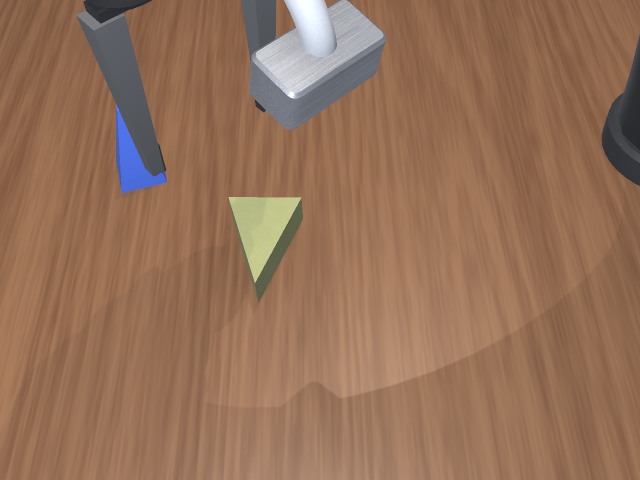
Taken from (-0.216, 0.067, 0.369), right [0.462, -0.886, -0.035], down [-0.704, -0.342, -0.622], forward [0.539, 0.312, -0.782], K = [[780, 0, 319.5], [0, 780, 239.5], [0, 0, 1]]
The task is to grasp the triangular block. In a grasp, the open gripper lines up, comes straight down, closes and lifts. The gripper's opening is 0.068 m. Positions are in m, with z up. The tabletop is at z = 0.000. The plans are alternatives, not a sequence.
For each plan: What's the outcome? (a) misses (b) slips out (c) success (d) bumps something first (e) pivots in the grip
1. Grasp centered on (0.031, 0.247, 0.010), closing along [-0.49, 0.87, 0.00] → c
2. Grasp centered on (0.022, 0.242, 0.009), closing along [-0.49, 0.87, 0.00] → c
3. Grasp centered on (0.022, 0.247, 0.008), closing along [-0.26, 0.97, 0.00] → c
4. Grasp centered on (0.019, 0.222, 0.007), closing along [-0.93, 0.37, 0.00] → c
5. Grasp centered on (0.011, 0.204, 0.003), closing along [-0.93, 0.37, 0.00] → a
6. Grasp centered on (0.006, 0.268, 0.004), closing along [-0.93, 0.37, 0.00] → d
